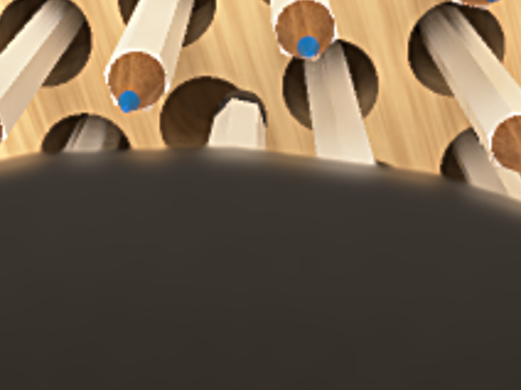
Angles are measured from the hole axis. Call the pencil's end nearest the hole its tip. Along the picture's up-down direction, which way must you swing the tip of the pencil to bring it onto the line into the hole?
Upward

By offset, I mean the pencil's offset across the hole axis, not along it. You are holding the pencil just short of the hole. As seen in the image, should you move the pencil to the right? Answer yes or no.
No

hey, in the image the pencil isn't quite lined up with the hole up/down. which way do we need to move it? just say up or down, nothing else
down

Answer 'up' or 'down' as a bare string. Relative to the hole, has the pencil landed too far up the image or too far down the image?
up
